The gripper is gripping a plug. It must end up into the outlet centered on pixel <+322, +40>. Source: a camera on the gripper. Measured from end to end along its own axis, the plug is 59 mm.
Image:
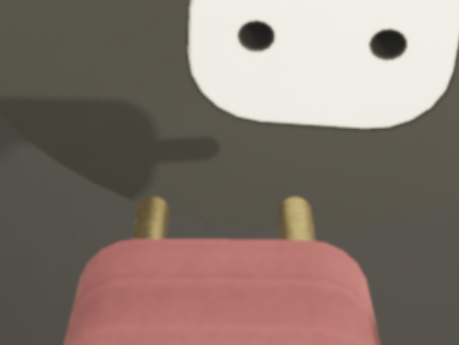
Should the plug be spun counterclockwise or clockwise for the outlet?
Clockwise
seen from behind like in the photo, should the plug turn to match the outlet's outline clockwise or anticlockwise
clockwise
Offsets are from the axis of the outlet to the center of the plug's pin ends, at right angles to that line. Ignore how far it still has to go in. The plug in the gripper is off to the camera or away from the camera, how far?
Away from the camera, 15.2 mm.
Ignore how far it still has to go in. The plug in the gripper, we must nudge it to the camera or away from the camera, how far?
To the camera, 15.2 mm.
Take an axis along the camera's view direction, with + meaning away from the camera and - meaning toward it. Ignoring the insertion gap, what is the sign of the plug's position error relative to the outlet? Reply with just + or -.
+
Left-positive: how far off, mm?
14.0 mm
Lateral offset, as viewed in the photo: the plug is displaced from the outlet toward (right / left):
Left
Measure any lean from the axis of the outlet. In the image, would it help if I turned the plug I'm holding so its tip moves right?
Yes
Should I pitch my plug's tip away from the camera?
No.
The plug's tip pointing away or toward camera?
away
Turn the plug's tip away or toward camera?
toward
